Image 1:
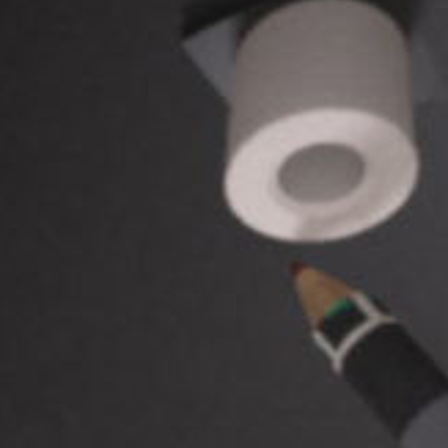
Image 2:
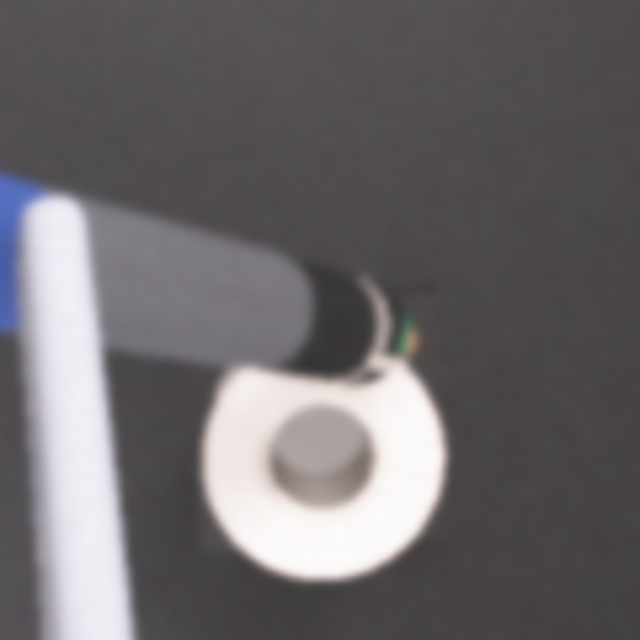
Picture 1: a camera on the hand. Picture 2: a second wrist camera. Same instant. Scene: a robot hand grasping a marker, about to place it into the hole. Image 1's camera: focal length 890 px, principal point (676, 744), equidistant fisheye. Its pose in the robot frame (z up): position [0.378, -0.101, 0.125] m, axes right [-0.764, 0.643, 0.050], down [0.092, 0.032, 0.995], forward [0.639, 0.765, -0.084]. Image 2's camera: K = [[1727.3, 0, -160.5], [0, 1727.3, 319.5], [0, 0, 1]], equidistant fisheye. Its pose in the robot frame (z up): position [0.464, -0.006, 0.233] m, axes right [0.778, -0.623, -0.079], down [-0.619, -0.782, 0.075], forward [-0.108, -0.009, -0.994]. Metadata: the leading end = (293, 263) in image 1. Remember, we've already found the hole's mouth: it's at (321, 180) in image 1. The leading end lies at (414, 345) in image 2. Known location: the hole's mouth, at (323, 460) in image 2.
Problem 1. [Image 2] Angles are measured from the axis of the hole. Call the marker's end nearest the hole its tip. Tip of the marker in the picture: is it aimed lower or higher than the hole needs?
lower

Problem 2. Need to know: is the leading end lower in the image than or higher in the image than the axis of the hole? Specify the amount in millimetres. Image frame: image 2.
higher, 14 mm

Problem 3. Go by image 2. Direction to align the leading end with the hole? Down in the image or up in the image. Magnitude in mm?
down, 14 mm

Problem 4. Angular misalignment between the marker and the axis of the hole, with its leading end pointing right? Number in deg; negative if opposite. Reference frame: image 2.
28
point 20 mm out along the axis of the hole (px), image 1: (325, 280)
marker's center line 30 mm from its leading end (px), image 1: (398, 381)
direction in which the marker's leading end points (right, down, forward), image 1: [-0.65, -0.75, -0.08]
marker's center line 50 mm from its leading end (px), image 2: (200, 297)
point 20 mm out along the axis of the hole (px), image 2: (328, 491)
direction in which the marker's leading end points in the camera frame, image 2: [0.67, 0.10, 0.73]
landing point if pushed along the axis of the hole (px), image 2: (413, 344)
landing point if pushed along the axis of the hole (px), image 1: (292, 254)
